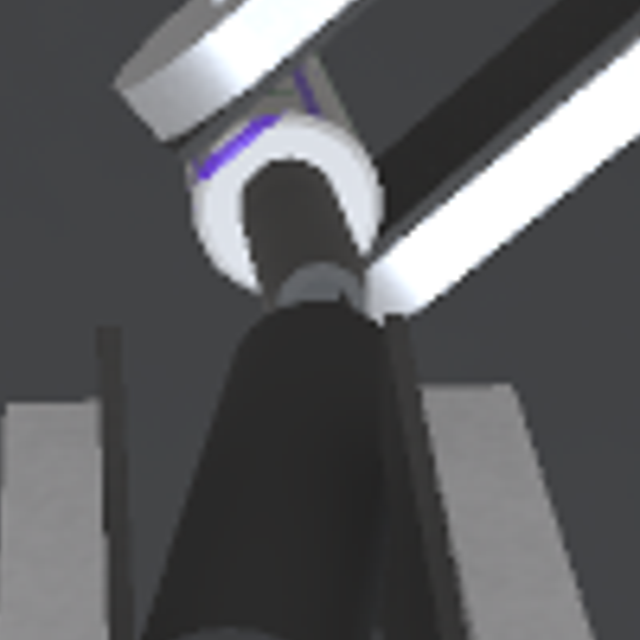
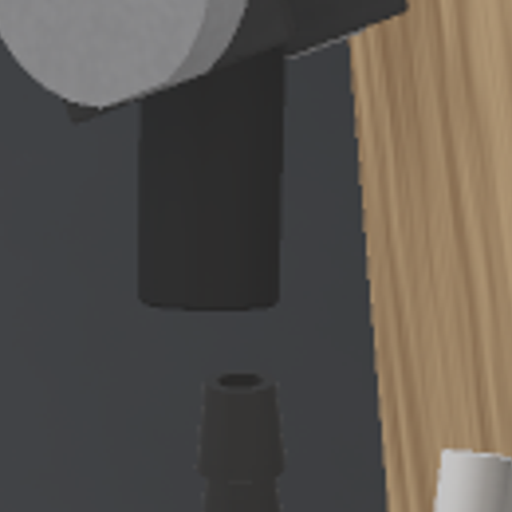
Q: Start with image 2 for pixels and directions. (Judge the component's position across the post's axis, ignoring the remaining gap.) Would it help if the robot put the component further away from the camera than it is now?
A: No

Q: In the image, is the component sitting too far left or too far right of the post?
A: Left

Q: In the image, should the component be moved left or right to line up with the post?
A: Right

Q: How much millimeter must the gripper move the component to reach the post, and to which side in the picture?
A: 2.0 mm to the right

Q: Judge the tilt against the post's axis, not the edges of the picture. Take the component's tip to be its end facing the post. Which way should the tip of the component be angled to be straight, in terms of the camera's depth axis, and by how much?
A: Away from the camera, 10°

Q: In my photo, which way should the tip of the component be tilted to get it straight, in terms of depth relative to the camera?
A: Away from the camera

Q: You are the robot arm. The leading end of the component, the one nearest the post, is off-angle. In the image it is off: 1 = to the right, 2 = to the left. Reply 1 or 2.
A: 2
